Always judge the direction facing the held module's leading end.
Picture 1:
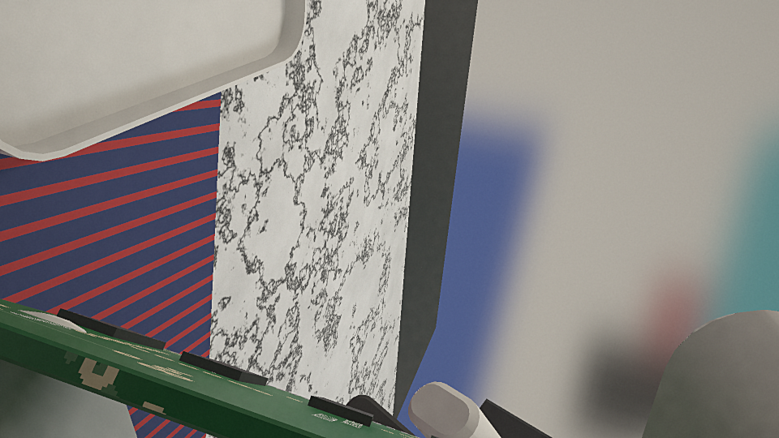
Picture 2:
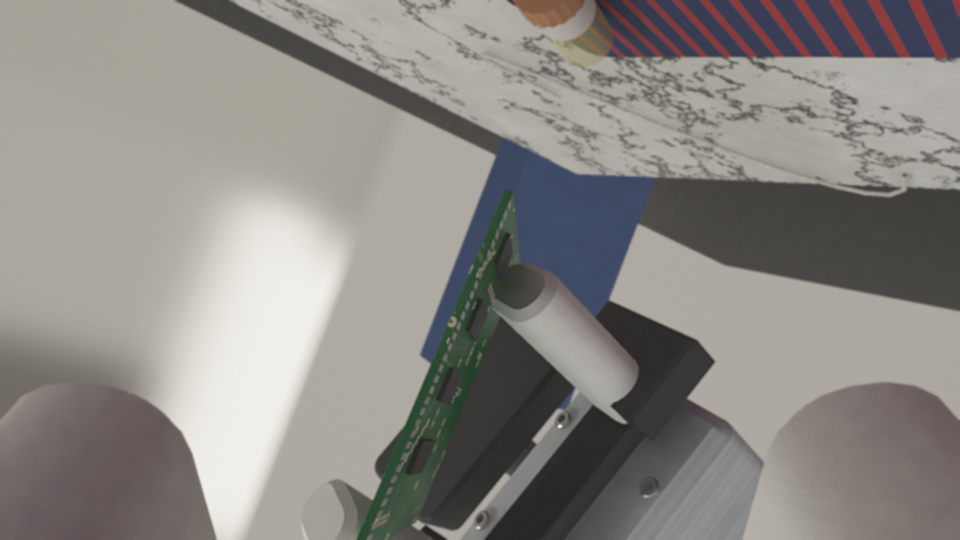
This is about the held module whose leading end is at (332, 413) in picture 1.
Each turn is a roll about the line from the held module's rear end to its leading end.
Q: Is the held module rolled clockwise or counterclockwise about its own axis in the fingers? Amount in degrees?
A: 18.1° counterclockwise
